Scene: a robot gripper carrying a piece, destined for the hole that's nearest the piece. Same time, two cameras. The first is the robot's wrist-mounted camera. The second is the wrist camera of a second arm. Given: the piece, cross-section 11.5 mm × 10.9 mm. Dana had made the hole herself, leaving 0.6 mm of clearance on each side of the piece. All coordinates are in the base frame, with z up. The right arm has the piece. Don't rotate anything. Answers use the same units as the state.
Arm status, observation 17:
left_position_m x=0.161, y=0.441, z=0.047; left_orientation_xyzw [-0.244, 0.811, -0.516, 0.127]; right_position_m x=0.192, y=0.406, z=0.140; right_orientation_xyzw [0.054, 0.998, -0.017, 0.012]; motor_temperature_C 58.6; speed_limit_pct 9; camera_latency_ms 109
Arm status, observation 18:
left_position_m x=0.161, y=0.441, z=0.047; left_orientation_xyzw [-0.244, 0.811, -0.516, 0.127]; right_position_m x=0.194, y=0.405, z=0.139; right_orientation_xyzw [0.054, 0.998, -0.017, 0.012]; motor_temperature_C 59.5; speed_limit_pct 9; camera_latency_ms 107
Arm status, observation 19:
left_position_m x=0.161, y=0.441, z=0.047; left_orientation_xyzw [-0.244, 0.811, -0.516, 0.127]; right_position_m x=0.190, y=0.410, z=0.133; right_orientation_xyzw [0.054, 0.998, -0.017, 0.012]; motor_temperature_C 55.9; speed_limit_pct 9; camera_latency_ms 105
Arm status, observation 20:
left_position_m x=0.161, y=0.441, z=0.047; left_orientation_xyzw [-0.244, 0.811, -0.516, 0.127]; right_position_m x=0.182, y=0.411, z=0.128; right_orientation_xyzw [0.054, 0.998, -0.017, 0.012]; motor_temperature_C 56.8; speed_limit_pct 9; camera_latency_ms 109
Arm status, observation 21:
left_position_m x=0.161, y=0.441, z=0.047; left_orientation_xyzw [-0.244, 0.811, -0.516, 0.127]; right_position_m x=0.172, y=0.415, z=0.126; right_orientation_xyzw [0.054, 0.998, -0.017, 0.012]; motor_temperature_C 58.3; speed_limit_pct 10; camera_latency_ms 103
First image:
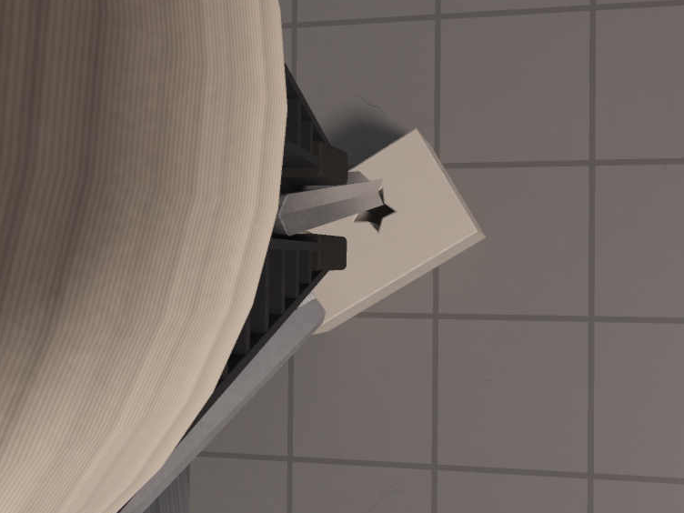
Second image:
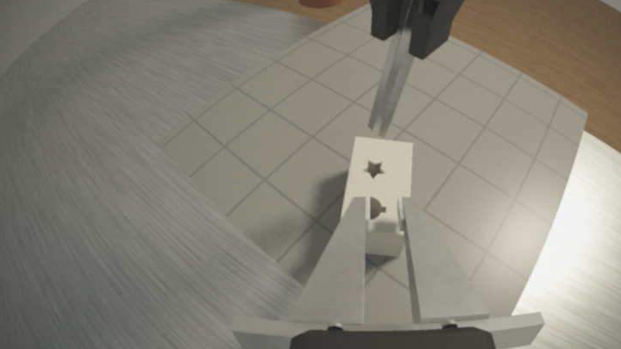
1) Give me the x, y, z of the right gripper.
x=0.172, y=0.415, z=0.126
